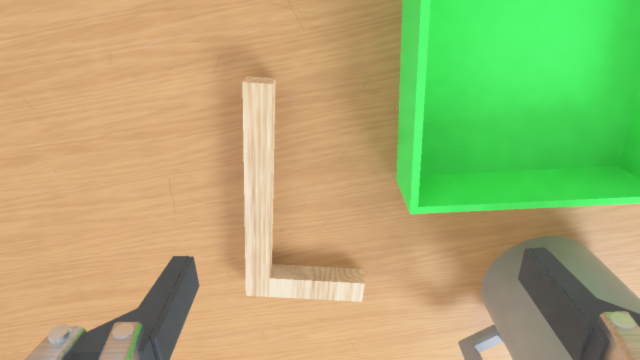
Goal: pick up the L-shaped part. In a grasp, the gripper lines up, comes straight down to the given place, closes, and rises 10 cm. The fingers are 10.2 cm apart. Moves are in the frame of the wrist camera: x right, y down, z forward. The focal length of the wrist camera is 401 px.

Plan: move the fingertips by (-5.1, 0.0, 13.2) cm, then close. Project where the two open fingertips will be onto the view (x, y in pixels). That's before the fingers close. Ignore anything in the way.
(181, 224) and (339, 220)

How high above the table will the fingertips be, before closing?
0.3 cm

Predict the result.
It's held firmly, and lifts cleanly.
